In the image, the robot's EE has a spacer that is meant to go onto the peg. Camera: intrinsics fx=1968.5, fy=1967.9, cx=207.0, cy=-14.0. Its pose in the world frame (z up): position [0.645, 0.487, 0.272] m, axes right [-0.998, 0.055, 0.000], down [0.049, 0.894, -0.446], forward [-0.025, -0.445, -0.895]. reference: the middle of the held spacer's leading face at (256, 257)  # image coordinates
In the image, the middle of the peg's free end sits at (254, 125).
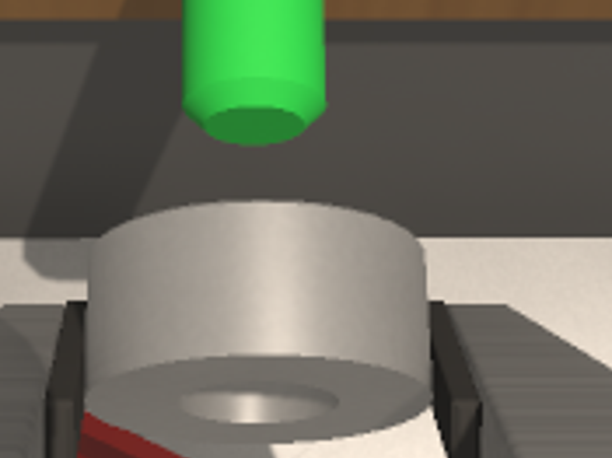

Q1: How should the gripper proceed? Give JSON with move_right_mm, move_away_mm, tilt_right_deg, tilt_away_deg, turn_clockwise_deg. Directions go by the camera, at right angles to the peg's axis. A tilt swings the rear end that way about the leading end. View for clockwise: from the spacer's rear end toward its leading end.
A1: {"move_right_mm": 0.0, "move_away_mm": 0.1, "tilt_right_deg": 0, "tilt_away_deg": 0, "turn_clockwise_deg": 0}
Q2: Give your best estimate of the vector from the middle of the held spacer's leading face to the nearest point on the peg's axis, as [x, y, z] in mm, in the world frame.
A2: [0.0, 0.0, -0.1]
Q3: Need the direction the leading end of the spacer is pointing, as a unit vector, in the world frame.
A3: [-0.05, -1.00, 0.00]
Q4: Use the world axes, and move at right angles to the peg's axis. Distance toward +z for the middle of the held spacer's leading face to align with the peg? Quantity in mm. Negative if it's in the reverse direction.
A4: -0.1
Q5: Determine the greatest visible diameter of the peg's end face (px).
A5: 101 px
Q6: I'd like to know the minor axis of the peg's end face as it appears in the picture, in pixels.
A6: 39 px
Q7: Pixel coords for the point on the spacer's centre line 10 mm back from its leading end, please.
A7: (258, 385)
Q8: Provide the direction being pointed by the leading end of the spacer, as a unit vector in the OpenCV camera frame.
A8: [0.00, -0.89, 0.45]
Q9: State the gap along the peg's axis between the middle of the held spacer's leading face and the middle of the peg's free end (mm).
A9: 11.0 mm
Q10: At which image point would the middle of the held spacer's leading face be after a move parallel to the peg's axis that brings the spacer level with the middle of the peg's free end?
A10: (254, 125)
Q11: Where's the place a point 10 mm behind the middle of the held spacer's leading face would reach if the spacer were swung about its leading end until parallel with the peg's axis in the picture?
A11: (257, 385)
